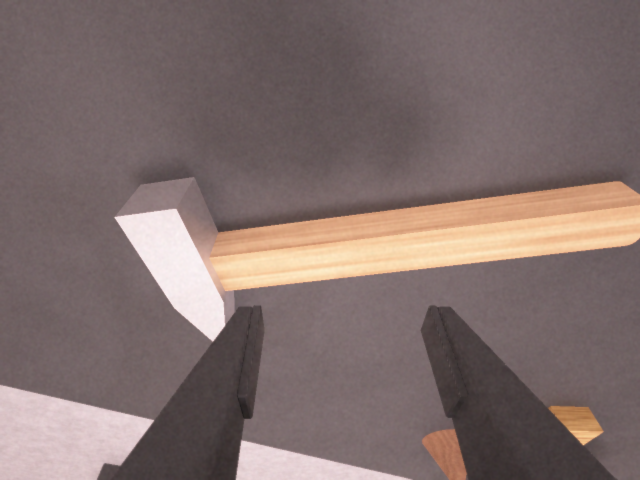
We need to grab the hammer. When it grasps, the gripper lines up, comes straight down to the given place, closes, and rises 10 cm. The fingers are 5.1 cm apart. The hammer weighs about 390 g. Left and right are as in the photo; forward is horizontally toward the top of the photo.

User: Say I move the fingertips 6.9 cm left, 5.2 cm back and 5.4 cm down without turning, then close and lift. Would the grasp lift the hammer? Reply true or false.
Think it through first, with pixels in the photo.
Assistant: Open fingertips: (157, 297) and (252, 298)
Their height above the table: 0.8 cm
Way in: clear.
The fingers overlap it by 1.7 cm from their tips.
Width at the pads: 1.9 cm
Once gripped, the pads press on it about 15° from head-on.
Weight: about 390 g
Center of mass: (218, 261), 3.2 cm horizontally from the middle of where it's gripped
The pads can hold that.
Answer: true

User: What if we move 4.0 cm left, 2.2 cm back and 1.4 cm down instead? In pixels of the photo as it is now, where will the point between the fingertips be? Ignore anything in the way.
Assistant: (236, 323)

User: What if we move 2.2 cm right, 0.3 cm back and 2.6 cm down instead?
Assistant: (397, 268)

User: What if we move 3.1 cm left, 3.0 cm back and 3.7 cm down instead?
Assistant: (267, 293)

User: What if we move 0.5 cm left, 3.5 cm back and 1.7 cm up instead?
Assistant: (329, 422)
